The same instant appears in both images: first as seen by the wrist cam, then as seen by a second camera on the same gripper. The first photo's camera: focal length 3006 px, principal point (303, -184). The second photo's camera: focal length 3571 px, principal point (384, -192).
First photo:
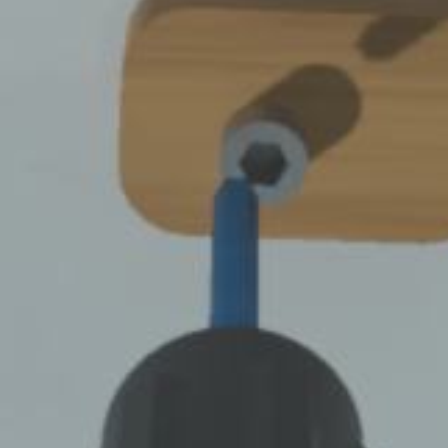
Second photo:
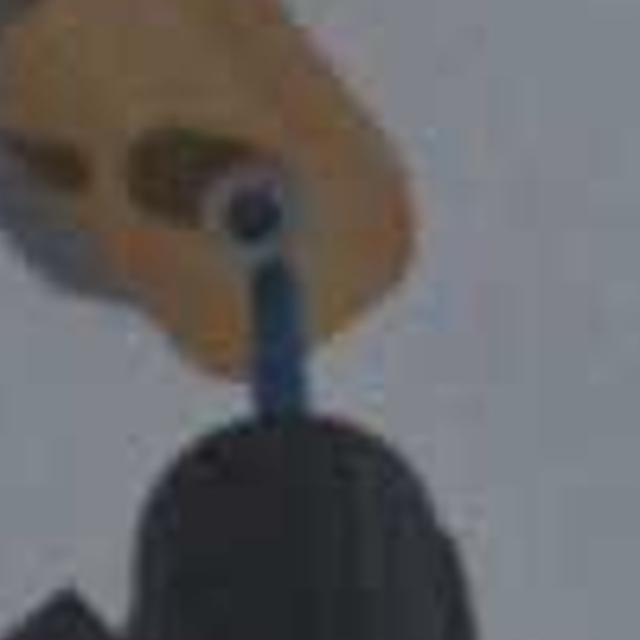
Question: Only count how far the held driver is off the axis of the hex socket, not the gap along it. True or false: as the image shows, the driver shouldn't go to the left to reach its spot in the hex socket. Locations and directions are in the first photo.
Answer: True
